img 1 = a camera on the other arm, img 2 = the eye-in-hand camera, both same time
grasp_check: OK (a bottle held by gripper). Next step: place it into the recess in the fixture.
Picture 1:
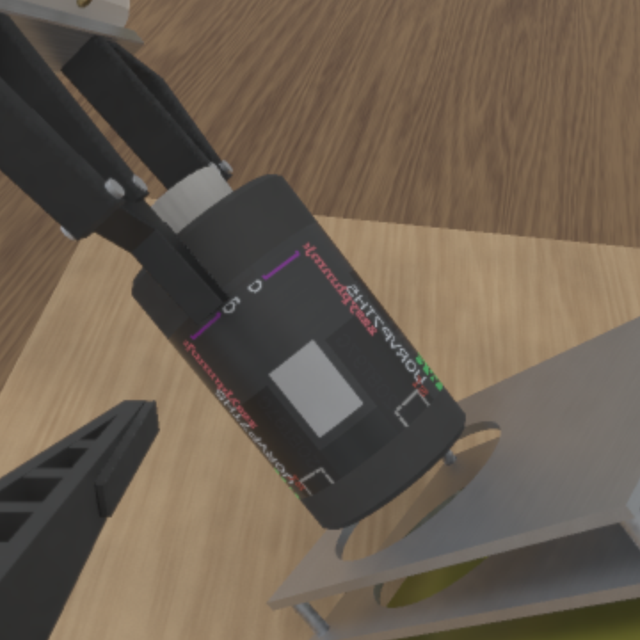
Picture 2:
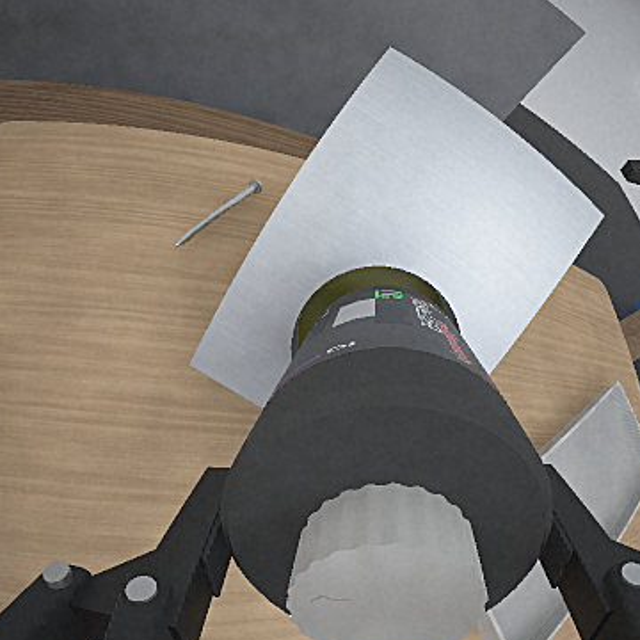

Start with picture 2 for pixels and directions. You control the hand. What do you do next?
Tilt the bottle's tail end 3.6 deg right, pivoting on its leading end. Then push it straight in.
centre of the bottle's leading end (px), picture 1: (396, 474)
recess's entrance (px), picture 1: (415, 488)
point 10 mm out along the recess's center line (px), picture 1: (395, 463)
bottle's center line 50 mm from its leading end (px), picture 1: (292, 343)
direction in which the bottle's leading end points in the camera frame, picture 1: [0.61, 0.77, 0.15]
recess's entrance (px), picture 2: (377, 352)
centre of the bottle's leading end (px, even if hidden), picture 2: (383, 362)
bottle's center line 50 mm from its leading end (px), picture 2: (385, 431)
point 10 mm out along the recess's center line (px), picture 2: (379, 361)
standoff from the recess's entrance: 7.6 mm
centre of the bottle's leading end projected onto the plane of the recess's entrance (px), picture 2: (382, 355)
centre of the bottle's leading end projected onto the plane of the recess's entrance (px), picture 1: (412, 492)
